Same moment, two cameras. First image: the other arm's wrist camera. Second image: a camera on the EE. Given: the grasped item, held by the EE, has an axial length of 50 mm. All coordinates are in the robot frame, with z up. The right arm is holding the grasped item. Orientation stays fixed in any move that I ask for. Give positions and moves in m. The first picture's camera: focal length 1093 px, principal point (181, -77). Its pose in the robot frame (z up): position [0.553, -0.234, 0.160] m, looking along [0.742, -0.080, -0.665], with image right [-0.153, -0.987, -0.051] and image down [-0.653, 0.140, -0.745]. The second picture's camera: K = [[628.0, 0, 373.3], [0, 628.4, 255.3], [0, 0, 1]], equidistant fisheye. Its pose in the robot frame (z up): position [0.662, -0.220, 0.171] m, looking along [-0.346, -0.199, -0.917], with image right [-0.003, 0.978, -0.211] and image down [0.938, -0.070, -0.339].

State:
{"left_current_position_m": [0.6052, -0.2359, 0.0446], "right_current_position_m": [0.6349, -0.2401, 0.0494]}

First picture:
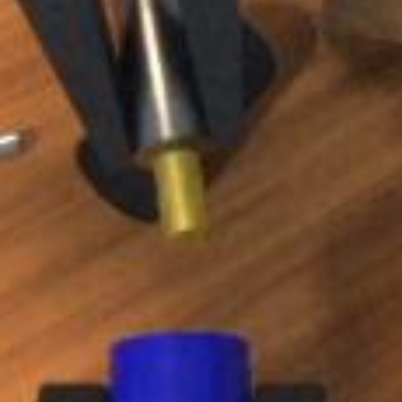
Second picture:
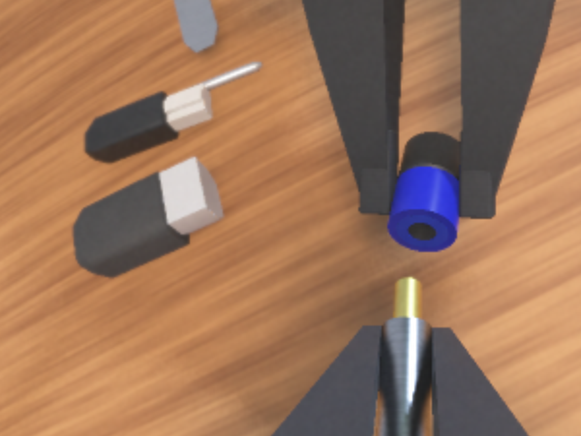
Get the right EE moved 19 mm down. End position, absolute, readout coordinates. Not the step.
[0.6349, -0.2401, 0.0304]
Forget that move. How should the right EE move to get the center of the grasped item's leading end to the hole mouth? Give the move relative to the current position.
[-0.0115, 0.0031, -0.0011]
